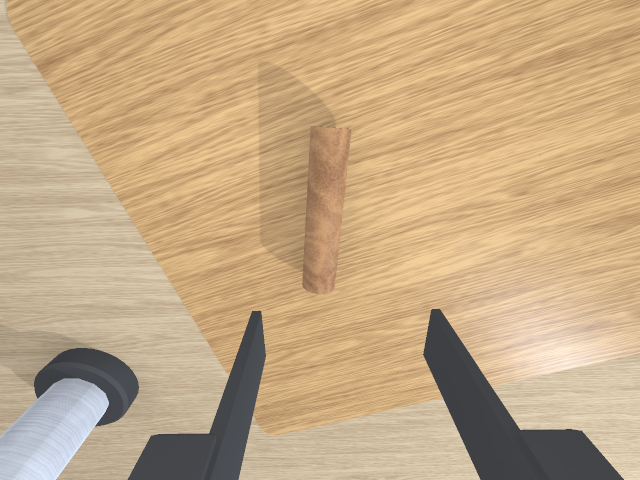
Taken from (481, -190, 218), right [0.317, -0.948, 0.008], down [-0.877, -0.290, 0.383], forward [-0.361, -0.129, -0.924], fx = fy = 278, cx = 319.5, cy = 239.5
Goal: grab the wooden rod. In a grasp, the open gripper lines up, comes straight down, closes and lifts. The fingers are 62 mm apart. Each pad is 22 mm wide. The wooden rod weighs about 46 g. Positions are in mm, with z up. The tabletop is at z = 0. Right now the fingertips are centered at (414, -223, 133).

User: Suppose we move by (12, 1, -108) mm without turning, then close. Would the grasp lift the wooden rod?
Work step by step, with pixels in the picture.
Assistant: Open fingertips: (293, 217) and (378, 217)
Their height above the table: 25 mm
Way in: clear.
The fingers overlap it by 3 mm from their tips.
They meet a corner or a slope.
That's too steep for friction to hold.
Answer: No
